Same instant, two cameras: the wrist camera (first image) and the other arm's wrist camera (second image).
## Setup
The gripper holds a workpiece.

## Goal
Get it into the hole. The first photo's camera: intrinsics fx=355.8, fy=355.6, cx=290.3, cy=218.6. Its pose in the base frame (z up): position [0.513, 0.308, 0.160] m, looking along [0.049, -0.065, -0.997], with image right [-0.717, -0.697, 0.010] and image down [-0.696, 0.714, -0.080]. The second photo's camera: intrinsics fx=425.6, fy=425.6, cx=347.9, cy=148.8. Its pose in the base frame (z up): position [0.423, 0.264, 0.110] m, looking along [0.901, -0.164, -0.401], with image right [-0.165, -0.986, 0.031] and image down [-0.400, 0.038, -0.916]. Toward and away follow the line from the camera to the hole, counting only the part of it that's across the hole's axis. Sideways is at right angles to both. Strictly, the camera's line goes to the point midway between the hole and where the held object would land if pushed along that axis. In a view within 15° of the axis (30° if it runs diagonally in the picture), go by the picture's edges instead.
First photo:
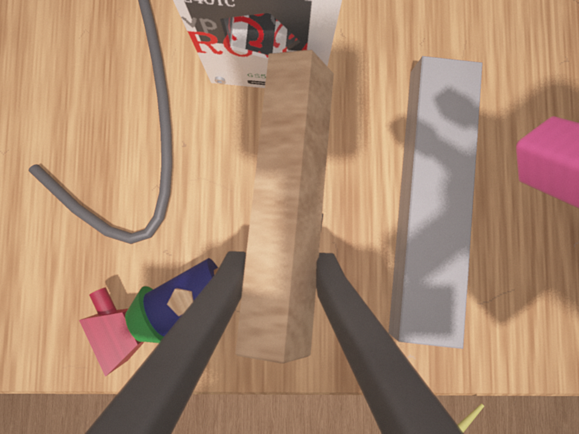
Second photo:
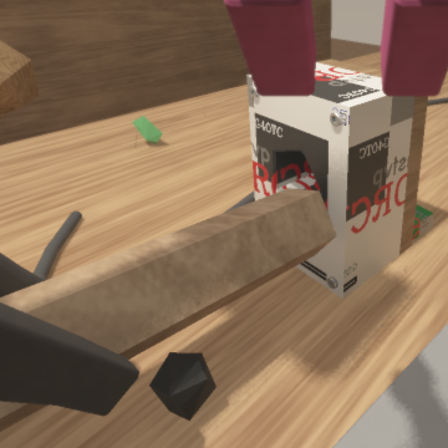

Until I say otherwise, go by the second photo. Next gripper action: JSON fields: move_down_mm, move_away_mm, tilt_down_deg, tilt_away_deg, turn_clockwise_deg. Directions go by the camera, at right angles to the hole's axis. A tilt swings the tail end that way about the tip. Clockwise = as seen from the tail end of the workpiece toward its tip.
{"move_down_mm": -16.2, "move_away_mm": 8.1, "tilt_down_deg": 3, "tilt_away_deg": 2, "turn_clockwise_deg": -1}
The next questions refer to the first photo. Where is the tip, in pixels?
(298, 68)
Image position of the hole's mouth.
(258, 37)
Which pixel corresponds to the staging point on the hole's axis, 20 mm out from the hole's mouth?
(253, 87)
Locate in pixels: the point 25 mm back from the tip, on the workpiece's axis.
(292, 126)
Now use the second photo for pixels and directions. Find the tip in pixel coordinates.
(310, 218)
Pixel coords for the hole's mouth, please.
(294, 181)
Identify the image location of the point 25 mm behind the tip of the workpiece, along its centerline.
(256, 243)
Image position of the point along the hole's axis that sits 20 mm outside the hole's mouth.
(253, 198)
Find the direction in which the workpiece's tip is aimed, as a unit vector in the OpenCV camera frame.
[0.66, -0.22, 0.72]
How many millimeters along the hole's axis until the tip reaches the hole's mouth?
6.6 mm
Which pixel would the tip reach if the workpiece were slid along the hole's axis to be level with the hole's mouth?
(322, 212)
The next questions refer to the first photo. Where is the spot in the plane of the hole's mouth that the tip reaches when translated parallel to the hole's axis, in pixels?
(299, 52)
